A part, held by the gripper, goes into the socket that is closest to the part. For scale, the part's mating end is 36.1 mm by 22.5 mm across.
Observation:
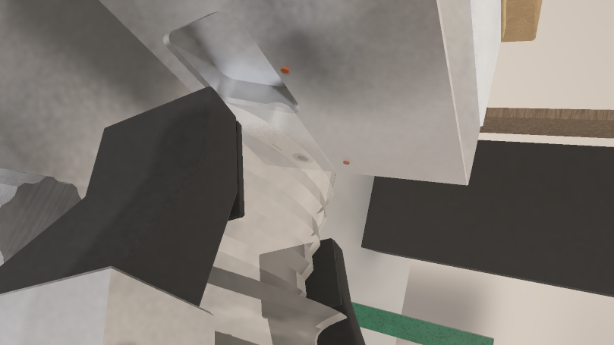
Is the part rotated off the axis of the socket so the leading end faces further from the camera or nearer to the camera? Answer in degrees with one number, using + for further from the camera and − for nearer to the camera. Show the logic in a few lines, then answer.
If it were straight, the part would be seen about 68° from end-on
It's seen about 67° from end-on
Its back end leans 68 - 67 = 1° nearer to the camera, so its leading end points further from the camera
Answer: 1

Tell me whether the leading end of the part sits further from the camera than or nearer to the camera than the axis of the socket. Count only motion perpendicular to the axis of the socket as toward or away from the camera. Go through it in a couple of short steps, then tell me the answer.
Leading end at (276, 139), socket at (229, 71)
Gap along the axis ≈ 11.0 mm
Pushed straight in, it lands at (289, 100)
Its miss has a component of 8.2 px further from the camera
Scale that way ≈ 1.92 px/mm
Offset = 8.2 / 1.92 = 4.3 mm
Answer: Further
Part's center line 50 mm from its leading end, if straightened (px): (215, 334)
